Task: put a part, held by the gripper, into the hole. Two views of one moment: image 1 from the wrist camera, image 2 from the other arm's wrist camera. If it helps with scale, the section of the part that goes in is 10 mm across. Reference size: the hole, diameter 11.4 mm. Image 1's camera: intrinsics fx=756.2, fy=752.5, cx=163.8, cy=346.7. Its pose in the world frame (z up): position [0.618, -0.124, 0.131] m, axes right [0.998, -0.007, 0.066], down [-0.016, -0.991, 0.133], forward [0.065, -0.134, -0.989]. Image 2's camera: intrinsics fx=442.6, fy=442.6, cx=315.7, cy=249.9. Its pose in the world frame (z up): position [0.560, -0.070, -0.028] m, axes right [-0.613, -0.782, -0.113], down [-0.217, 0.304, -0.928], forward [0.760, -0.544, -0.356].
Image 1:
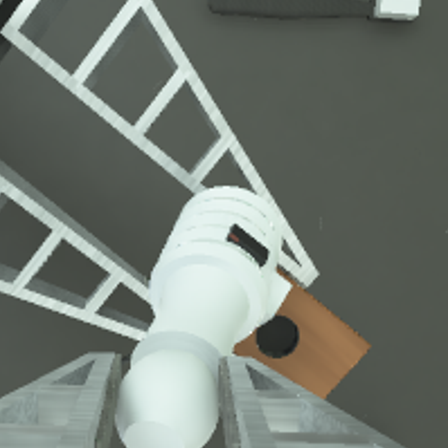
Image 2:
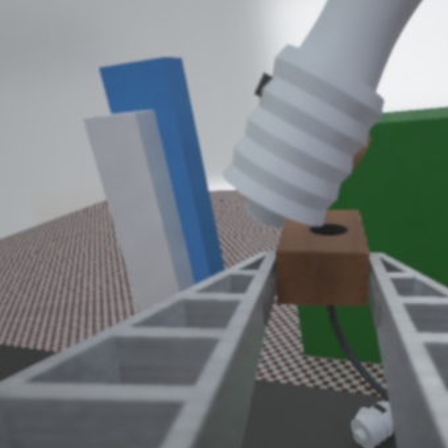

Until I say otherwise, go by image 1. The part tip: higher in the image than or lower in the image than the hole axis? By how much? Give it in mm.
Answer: higher, 31.0 mm

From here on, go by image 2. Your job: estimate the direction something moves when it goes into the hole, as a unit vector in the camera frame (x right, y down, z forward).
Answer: [-0.01, 0.93, 0.36]

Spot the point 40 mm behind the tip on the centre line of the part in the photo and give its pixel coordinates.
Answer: (346, 52)

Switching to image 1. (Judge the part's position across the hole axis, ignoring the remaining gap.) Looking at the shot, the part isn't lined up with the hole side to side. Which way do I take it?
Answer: Right

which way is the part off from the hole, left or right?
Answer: left

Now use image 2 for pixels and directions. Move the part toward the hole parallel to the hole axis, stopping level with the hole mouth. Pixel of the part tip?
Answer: (265, 267)

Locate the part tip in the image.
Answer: (263, 217)

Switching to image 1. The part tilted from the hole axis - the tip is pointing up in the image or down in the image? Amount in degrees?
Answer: up, 24°

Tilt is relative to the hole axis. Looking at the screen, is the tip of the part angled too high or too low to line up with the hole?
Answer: Too high

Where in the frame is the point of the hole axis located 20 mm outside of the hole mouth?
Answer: (287, 353)

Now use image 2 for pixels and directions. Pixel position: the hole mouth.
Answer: (328, 229)

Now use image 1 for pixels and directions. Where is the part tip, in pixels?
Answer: (232, 225)

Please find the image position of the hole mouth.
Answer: (277, 336)

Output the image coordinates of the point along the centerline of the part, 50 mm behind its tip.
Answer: (190, 344)

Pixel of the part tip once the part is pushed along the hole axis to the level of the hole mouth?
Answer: (229, 222)

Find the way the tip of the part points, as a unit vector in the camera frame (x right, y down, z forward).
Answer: [0.24, -0.59, 0.77]

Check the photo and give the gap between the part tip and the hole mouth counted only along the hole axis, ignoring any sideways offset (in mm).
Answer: 12.8 mm

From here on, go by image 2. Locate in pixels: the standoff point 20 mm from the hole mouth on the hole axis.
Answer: (330, 163)

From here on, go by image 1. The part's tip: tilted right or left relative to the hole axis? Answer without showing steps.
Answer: right

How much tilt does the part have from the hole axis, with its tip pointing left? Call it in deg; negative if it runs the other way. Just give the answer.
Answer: -13
